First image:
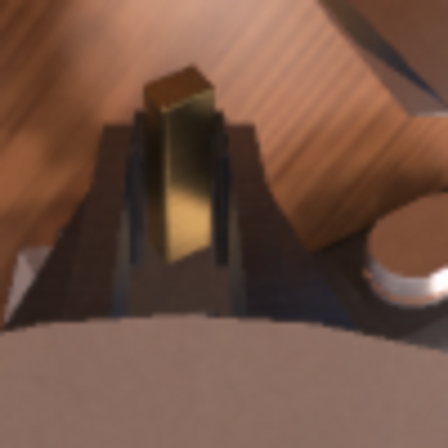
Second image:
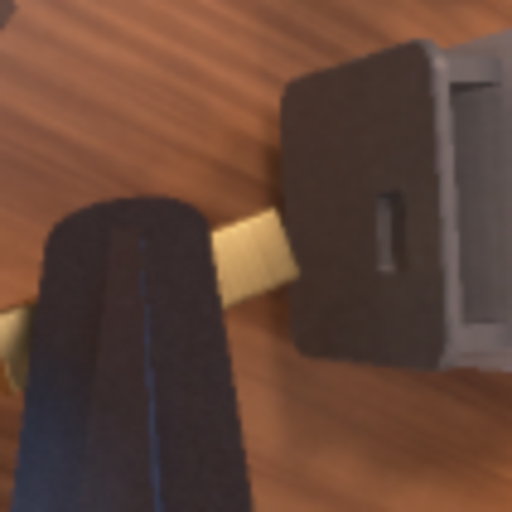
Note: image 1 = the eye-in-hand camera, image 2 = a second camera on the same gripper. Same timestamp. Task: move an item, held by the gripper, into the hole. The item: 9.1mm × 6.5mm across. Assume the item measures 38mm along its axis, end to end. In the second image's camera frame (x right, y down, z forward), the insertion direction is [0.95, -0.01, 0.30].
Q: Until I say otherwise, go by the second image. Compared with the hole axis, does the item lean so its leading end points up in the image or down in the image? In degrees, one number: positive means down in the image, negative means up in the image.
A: -17
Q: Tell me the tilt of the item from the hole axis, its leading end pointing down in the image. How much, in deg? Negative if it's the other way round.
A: -17
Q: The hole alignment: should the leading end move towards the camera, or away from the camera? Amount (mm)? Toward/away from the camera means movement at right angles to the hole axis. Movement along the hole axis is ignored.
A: Towards, 11.9 mm
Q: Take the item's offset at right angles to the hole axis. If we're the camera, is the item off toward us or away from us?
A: away from us
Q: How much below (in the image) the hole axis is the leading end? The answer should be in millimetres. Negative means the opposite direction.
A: 0.7
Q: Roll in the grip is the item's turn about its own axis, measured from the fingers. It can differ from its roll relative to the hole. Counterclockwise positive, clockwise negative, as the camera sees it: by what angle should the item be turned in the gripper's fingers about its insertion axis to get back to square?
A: -31°
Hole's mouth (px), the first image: x=201, y=327
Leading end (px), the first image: x=179, y=242
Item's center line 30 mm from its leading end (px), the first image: x=179, y=120
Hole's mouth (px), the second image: x=391, y=233
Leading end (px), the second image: x=277, y=244
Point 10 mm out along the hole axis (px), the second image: x=313, y=236
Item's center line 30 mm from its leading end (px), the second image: x=53, y=333
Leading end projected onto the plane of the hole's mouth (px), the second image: x=344, y=240
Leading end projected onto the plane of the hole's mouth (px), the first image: x=166, y=280
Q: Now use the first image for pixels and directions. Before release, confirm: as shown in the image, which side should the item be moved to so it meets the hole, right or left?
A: Right
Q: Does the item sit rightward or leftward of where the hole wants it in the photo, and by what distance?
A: Leftward, 8.2 mm
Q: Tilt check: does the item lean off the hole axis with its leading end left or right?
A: Right
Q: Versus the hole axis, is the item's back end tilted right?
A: No
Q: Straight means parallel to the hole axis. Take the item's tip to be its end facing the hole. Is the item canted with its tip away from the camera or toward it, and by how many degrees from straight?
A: Tip away from the camera, 14°
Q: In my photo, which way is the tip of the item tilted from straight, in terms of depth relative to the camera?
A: Away from the camera
